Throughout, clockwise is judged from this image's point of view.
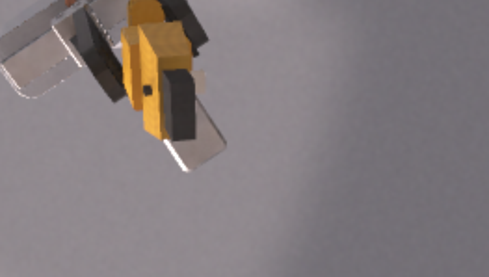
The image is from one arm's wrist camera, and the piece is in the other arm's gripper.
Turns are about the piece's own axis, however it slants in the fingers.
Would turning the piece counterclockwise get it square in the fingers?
Yes

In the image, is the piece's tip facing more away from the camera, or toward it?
Toward
